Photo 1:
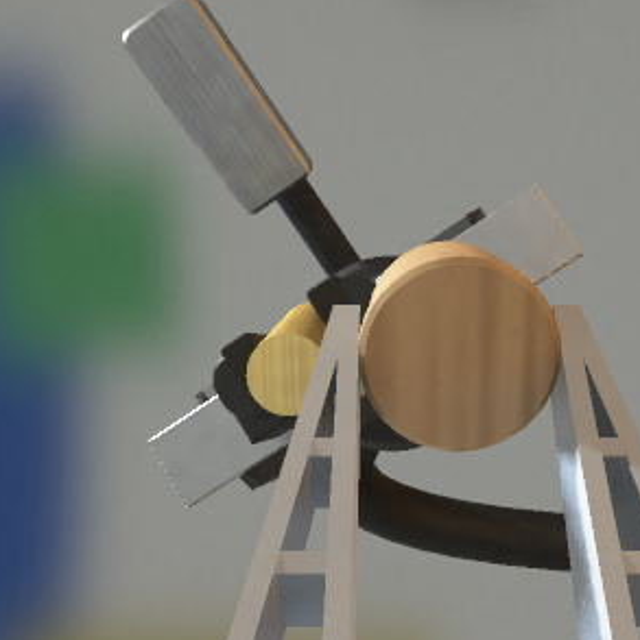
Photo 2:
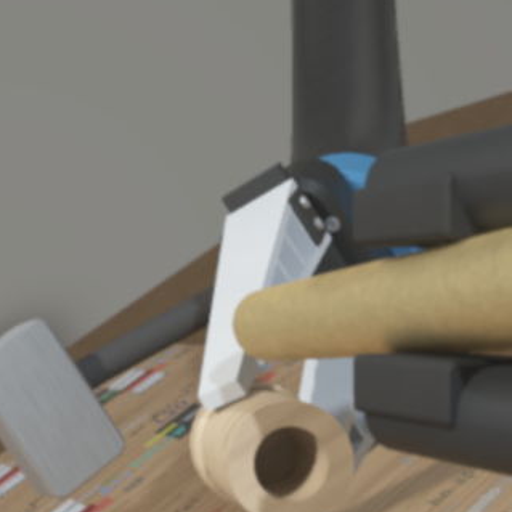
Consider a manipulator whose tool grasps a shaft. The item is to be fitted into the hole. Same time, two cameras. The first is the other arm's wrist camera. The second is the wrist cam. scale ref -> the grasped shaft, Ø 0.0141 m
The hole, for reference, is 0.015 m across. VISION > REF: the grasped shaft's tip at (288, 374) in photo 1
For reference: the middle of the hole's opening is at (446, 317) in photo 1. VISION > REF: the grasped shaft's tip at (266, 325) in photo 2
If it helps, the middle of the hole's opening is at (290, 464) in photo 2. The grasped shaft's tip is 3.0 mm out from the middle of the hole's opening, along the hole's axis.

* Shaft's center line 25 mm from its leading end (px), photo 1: (297, 356)
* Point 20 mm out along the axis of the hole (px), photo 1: (437, 292)
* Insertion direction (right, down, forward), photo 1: [0.03, 0.29, -0.96]
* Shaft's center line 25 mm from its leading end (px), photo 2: (337, 315)
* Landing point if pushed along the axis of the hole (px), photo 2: (261, 324)
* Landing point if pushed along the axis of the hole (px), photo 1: (286, 380)
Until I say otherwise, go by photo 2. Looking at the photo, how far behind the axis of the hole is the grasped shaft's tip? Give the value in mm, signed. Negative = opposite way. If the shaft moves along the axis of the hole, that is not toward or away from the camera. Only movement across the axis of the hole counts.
-14.3
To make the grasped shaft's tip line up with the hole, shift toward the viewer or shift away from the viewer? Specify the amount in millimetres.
14.3 mm away
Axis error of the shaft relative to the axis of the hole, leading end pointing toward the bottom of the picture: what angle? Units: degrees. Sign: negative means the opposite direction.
7
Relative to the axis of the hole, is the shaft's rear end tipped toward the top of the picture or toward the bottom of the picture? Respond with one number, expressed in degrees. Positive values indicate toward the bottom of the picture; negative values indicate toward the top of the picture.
-7
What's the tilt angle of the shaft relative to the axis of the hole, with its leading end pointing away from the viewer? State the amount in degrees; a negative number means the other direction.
-5
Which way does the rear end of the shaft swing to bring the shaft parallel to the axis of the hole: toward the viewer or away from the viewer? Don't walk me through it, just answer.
Toward
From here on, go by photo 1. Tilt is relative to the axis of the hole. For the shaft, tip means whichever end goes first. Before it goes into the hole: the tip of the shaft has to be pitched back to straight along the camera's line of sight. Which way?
Away from the lens
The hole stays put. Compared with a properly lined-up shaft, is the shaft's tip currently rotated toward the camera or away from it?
The tip is rotated 9° toward the camera.
